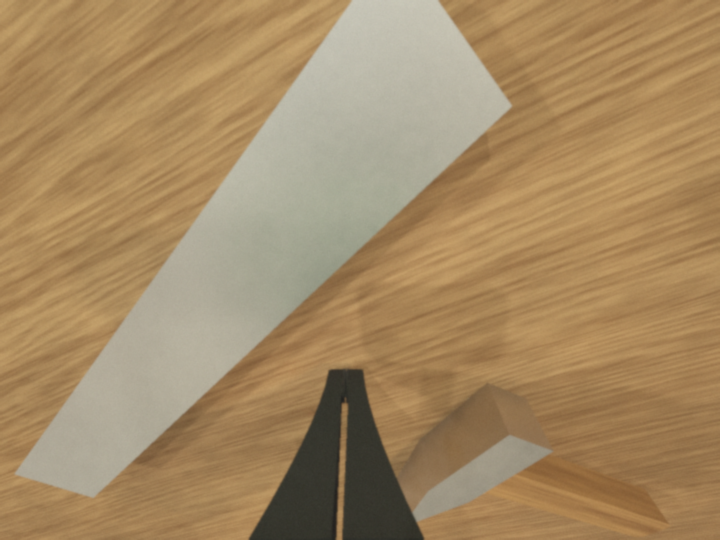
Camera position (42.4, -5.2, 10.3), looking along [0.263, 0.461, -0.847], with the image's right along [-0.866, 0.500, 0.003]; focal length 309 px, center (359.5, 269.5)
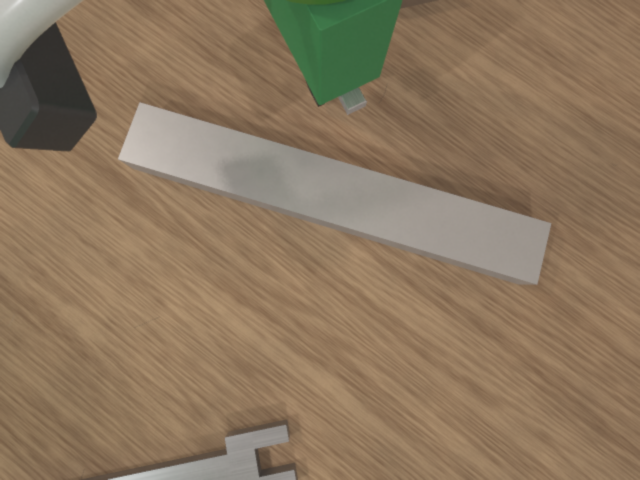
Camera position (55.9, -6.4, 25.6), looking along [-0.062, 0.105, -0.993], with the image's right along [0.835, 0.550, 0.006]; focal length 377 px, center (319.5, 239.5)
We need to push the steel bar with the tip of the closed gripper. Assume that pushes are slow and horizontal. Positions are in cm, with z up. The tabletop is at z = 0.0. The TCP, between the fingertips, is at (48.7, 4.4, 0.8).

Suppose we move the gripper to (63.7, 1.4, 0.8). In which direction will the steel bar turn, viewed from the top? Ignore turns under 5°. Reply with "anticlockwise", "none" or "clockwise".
clockwise
